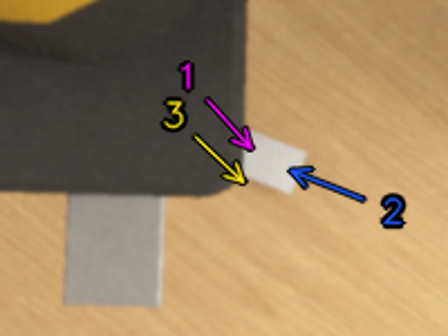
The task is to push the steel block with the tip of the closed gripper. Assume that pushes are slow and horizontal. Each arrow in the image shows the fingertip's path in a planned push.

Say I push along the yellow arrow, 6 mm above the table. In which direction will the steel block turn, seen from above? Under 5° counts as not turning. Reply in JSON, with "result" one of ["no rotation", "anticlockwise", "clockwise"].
{"result": "anticlockwise"}
